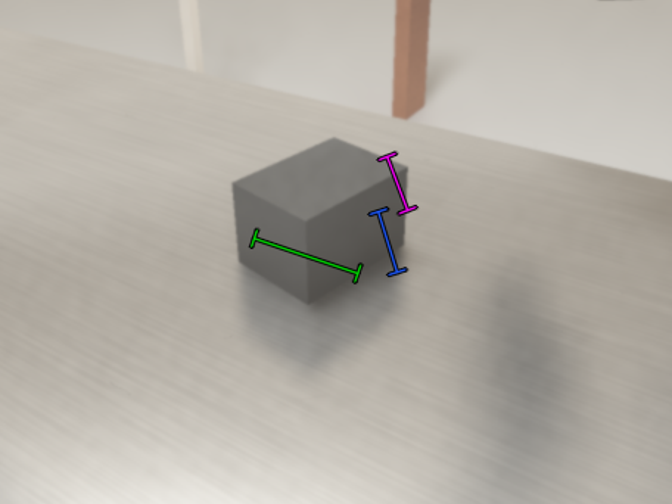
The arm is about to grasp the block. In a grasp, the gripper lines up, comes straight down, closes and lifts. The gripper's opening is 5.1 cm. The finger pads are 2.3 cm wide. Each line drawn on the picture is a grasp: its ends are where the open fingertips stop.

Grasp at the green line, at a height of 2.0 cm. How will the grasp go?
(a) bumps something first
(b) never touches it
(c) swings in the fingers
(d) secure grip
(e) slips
a
